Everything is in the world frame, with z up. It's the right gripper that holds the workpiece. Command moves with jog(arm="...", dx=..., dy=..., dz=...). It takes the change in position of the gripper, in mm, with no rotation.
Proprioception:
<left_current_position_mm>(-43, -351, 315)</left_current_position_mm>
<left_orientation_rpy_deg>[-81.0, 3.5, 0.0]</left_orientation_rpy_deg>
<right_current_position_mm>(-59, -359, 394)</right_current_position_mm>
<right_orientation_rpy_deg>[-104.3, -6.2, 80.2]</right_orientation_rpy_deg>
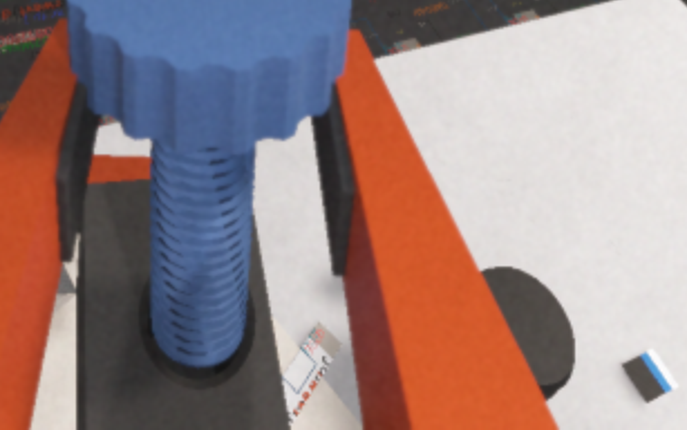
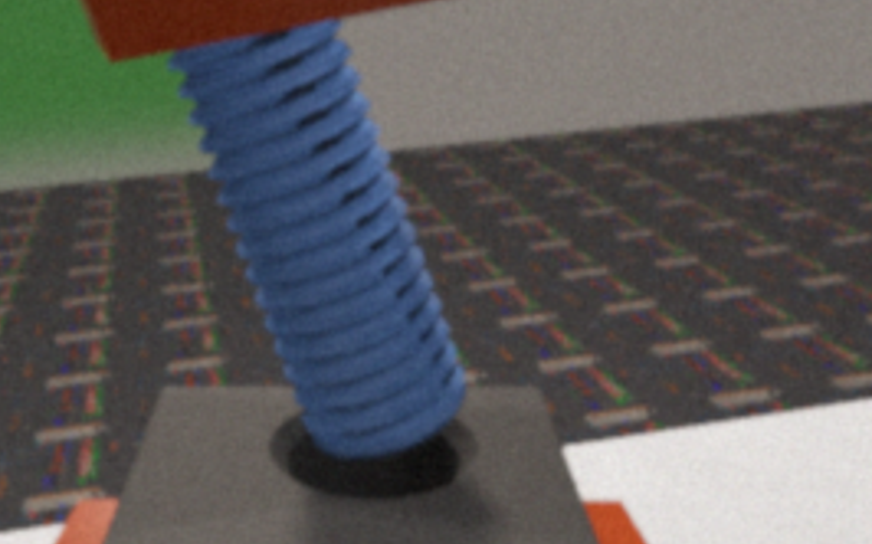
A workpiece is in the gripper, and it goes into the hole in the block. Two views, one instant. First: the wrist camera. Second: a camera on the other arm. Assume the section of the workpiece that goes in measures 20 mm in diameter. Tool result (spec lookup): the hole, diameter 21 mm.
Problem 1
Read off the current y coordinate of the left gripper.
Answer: -351 mm
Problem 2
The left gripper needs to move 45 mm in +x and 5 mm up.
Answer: jog(arm="left", dx=45, dy=0, dz=5)
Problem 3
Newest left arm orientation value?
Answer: [-81.0, 3.5, 0.0]
